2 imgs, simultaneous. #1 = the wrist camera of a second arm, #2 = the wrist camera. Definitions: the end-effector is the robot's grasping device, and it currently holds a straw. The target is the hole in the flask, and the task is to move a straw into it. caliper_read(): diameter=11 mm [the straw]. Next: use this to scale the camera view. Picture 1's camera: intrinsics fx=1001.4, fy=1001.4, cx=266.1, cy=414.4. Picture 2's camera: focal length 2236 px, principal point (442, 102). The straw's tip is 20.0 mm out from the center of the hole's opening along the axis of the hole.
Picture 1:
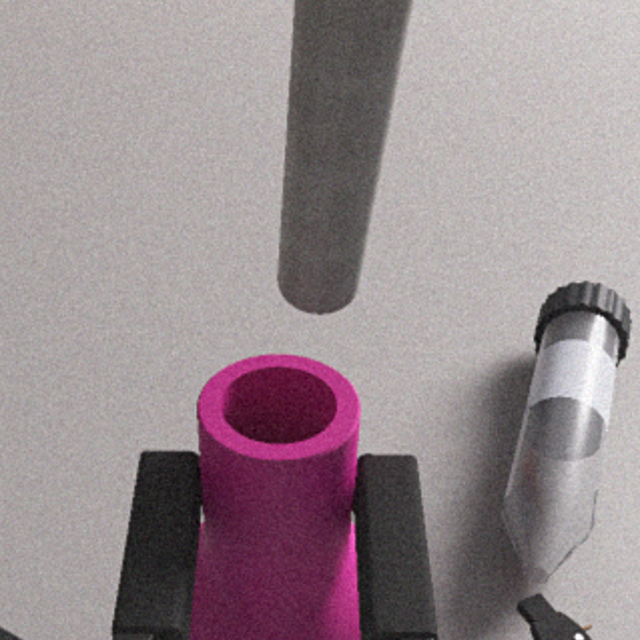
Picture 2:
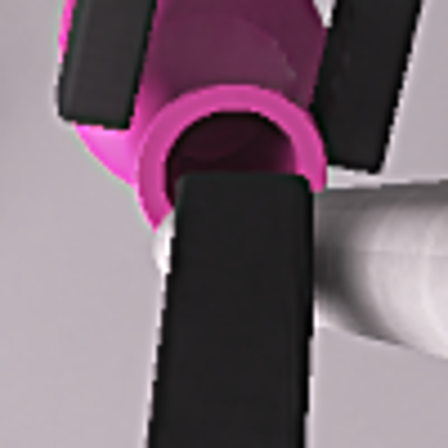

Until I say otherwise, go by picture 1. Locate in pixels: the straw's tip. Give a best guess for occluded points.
(318, 279)
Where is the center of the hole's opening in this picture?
(278, 403)
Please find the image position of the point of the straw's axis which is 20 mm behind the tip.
(330, 180)
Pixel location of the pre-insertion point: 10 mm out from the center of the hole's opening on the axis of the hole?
(279, 349)
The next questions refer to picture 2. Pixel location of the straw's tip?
(202, 246)
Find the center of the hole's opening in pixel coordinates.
(231, 174)
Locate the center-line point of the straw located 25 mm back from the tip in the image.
(234, 249)
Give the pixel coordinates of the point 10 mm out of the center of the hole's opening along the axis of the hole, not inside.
(240, 202)
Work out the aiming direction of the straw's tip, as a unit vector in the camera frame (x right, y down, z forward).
[-0.23, 0.05, 0.97]
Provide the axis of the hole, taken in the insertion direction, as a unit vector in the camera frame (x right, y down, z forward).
[-0.20, -0.31, 0.93]
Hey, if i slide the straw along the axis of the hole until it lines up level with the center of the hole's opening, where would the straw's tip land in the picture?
(187, 186)
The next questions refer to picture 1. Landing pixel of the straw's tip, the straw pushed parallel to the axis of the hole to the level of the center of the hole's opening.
(313, 393)
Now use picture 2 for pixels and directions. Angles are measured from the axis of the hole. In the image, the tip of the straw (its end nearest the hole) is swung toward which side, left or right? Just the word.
left
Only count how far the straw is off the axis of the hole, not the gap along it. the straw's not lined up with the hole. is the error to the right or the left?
to the left
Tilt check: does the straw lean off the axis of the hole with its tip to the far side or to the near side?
far side
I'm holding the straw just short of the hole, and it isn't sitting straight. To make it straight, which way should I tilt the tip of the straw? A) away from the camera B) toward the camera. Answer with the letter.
B
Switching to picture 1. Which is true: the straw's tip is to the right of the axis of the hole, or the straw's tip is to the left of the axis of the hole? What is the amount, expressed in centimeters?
0.5 cm right
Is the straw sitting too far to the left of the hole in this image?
No
